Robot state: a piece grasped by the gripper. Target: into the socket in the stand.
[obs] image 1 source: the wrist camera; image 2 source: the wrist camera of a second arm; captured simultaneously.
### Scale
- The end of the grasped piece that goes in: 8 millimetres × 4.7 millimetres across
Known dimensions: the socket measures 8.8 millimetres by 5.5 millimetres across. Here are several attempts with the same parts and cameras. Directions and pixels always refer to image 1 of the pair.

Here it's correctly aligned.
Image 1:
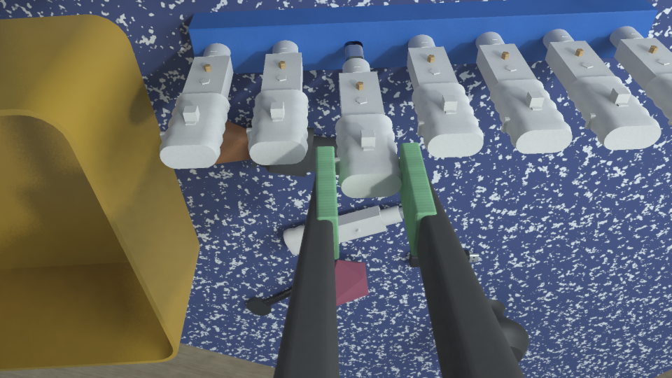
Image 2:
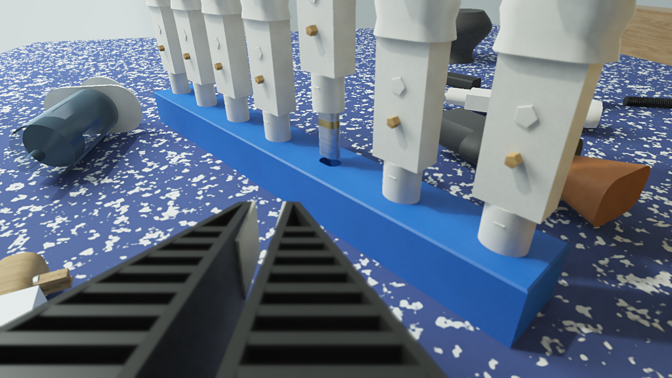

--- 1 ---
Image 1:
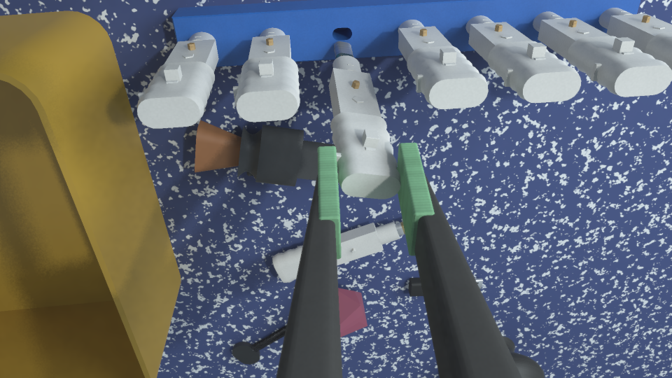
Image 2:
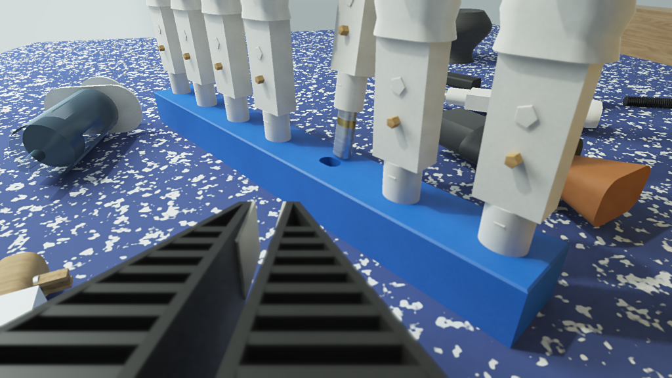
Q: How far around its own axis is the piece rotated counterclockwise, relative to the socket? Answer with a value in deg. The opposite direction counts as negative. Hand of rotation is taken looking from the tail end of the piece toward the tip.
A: -14
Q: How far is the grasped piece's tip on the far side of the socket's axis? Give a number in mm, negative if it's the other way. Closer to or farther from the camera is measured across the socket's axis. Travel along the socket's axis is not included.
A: 5.1
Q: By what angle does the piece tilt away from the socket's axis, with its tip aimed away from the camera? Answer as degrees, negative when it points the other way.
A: -11
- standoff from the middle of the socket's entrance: 0.7 mm
